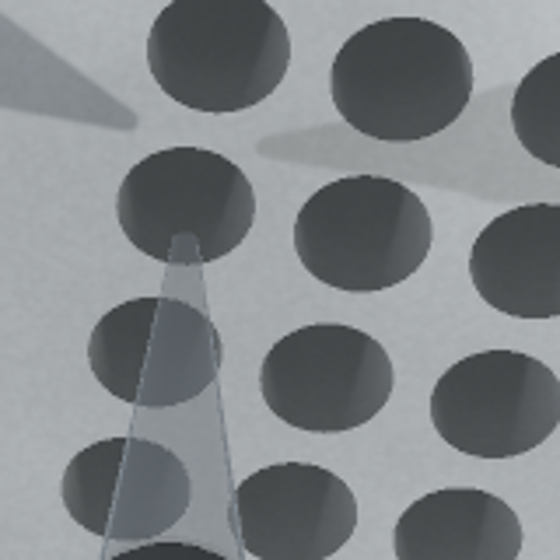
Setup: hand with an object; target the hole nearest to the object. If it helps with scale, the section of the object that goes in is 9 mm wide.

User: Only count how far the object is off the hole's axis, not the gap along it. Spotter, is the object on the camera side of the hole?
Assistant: Yes
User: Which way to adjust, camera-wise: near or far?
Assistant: Far.
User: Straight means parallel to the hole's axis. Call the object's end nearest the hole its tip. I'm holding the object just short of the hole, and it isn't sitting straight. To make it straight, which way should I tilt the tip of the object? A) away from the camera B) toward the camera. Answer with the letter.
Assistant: A
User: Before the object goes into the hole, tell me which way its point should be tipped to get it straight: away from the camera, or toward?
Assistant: Away
